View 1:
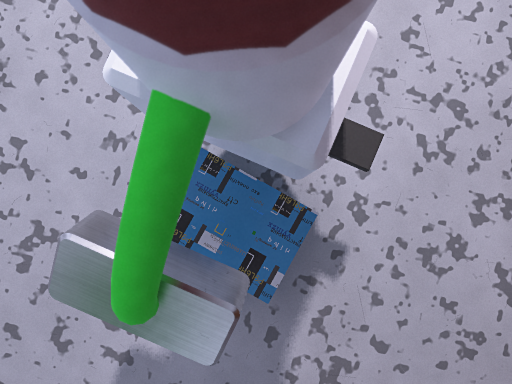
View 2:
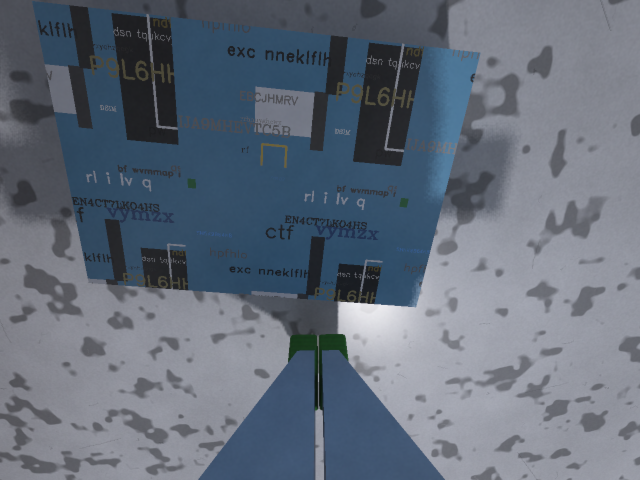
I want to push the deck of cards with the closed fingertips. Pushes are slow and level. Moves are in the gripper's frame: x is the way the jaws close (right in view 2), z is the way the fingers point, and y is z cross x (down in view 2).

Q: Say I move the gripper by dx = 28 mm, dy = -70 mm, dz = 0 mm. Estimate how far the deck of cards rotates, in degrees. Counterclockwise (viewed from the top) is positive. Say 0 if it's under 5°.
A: 48

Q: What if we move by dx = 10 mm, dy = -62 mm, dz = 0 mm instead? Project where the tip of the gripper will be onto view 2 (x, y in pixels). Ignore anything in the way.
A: [355, 160]

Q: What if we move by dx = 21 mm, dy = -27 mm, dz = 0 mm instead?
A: [386, 279]
